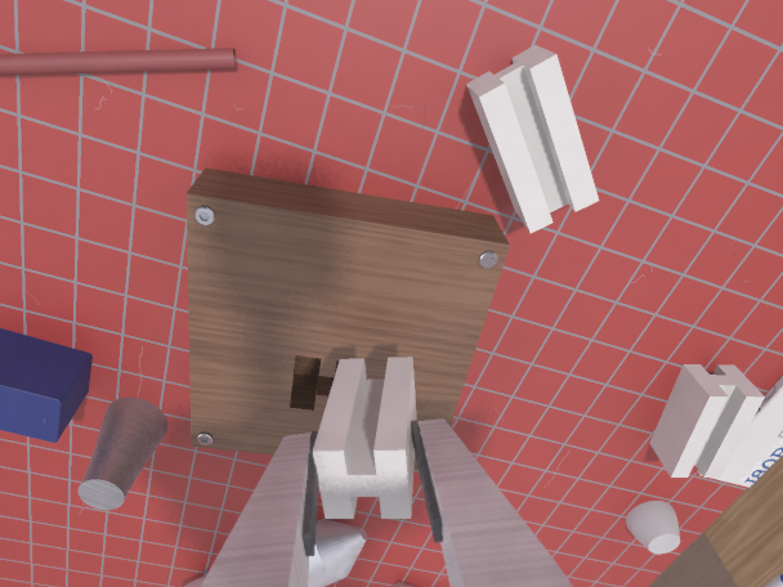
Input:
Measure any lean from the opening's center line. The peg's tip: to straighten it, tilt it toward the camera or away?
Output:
Toward, by 4°.
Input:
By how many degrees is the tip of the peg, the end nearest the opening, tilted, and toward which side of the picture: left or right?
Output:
7° to the right
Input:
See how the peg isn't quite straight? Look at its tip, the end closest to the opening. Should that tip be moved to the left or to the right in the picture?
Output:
Left
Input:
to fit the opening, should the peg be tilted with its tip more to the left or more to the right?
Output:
left
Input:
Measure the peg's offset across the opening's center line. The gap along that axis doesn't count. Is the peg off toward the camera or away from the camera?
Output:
toward the camera
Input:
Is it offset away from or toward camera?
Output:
Toward
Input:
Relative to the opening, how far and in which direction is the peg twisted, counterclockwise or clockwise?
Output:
It's twisted 15° counterclockwise.
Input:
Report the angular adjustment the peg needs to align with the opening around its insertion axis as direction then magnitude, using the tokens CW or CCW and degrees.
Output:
CW 15
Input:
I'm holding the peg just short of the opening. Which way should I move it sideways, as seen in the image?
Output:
Left.
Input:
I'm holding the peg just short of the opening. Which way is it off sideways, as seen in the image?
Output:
Right.
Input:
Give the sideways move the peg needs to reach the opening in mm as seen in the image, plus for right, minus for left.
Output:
-18.2 mm
